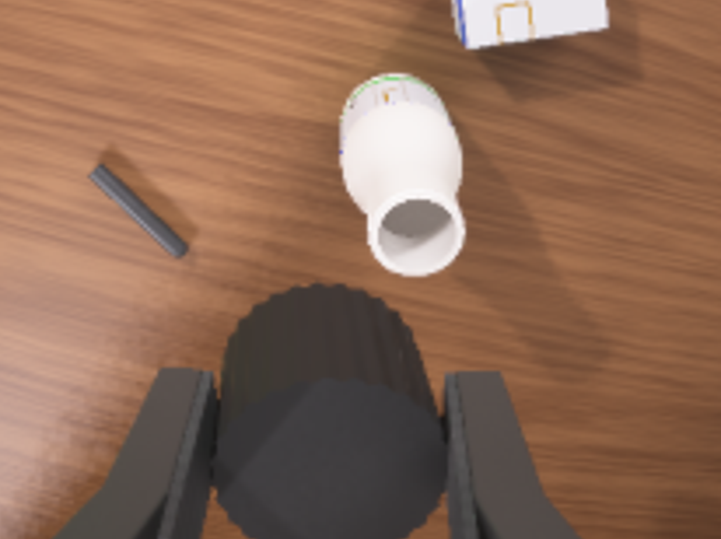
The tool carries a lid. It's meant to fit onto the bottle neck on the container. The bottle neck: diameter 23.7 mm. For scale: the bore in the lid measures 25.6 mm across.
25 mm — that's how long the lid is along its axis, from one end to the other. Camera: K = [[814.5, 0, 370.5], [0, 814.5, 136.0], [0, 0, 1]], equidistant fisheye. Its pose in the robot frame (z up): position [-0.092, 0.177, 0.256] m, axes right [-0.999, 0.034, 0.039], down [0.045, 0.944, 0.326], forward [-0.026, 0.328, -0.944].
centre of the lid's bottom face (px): (321, 371)
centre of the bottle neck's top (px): (417, 234)
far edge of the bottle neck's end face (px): (420, 275)
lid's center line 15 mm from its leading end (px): (327, 430)
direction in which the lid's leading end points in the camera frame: [-0.10, -0.26, 0.96]
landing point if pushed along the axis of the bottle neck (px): (326, 171)

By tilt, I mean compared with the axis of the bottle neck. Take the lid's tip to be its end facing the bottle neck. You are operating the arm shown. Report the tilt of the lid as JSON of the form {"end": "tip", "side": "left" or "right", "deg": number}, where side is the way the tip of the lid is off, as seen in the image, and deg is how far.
{"end": "tip", "side": "left", "deg": 4}

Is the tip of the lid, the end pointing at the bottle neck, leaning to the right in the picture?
No

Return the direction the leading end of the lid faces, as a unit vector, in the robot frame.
[0.07, 0.07, -1.00]

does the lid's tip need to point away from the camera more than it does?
no

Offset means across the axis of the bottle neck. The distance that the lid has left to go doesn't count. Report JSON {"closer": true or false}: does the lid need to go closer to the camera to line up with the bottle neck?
{"closer": false}

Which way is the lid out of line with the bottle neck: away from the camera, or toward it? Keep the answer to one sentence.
It is out of line toward the camera.

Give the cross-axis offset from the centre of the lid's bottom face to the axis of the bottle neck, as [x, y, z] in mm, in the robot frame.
[-21.1, 17.6, 0.0]

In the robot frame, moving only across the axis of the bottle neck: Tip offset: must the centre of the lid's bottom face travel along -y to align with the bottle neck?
no
